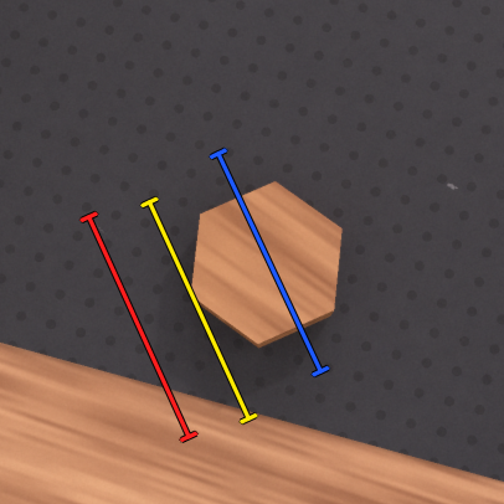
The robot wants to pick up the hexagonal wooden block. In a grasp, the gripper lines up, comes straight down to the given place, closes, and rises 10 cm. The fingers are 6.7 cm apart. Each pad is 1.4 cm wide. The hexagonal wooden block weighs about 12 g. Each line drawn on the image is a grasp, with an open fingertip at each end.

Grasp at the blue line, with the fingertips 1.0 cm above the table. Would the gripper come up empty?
No
